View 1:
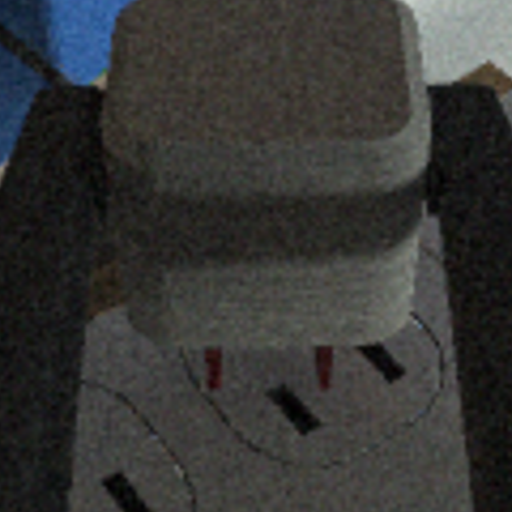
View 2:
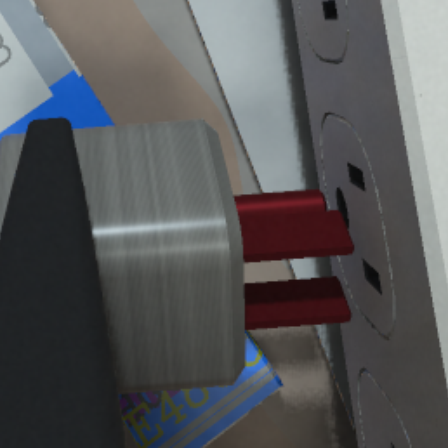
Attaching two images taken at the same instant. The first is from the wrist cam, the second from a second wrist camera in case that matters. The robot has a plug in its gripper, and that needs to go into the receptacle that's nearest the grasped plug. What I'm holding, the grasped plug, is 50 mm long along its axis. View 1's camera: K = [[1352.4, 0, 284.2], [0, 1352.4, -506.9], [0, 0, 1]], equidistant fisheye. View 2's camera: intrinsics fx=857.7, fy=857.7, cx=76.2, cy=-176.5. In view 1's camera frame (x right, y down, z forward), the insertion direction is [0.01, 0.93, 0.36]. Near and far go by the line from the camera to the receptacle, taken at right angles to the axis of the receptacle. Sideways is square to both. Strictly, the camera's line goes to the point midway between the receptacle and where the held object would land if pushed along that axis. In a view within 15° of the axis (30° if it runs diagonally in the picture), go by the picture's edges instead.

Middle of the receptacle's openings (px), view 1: [312, 356]
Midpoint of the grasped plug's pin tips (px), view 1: [268, 337]
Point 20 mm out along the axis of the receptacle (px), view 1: [312, 265]
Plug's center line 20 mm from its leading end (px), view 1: [267, 242]
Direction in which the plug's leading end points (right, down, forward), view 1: [0.00, 0.93, 0.36]
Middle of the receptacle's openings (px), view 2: [353, 217]
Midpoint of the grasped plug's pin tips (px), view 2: [335, 236]
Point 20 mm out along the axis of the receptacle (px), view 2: [213, 230]
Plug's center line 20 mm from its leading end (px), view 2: [199, 247]
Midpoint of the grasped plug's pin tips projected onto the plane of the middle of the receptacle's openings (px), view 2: [348, 235]
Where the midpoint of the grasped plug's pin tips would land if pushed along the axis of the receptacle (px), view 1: [268, 345]
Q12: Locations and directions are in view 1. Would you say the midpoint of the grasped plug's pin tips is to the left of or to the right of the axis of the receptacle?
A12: Left
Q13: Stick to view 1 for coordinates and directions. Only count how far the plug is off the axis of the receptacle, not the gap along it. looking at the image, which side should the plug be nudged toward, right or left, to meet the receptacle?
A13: right
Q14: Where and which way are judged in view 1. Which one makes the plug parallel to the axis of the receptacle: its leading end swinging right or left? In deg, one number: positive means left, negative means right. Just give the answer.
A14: -0.6
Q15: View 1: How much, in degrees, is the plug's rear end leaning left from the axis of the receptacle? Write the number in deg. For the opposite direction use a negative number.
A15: -0.6
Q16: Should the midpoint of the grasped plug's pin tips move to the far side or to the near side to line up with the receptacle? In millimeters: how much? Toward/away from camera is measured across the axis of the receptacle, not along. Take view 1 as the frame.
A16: 1.7 mm to the near side
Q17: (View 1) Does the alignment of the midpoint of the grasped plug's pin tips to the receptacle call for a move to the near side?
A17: Yes
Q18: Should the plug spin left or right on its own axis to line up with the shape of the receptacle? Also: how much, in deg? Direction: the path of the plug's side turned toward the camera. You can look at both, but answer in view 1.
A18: 34.1 degrees right
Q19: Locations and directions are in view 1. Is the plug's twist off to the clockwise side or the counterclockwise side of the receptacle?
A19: clockwise
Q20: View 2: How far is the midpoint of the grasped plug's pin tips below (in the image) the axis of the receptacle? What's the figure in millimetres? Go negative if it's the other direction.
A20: 2.2
